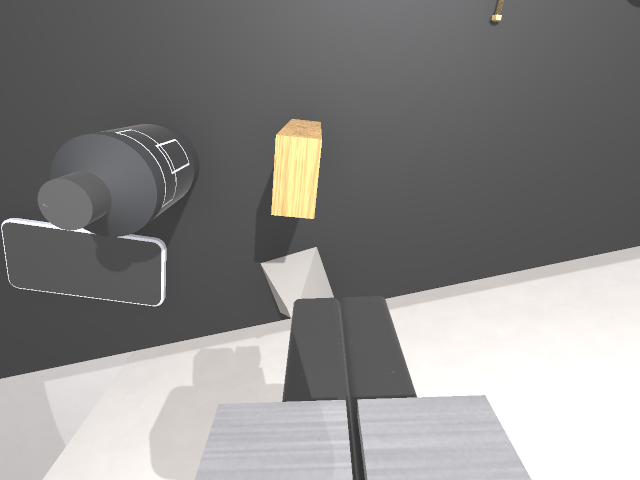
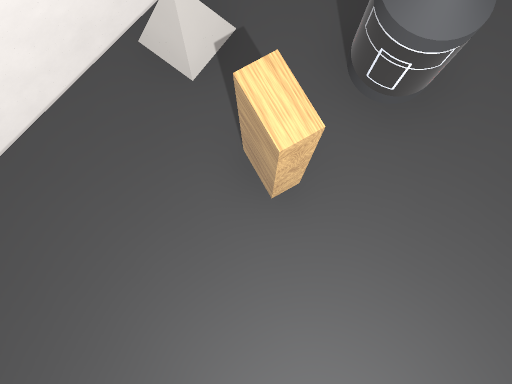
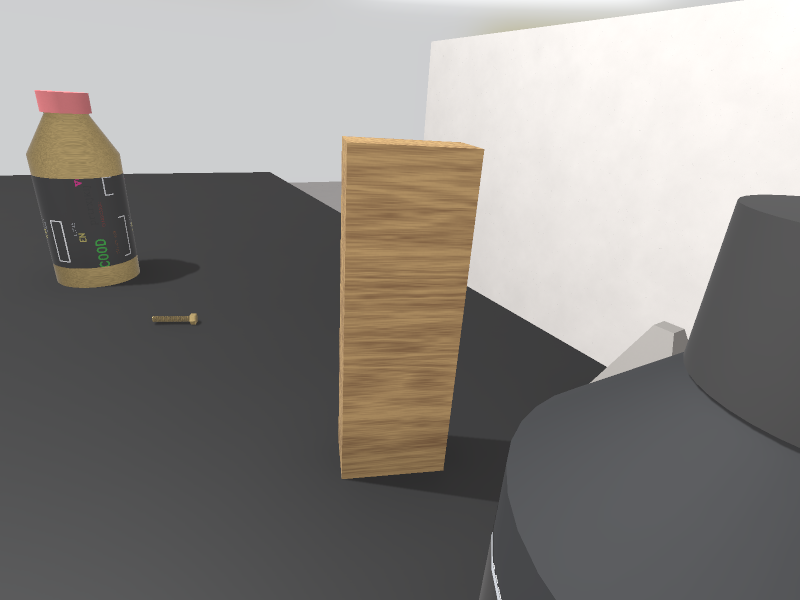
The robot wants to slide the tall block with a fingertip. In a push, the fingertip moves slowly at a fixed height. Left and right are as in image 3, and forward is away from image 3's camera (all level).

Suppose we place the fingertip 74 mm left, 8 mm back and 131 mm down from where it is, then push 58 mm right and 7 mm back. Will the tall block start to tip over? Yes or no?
Yes
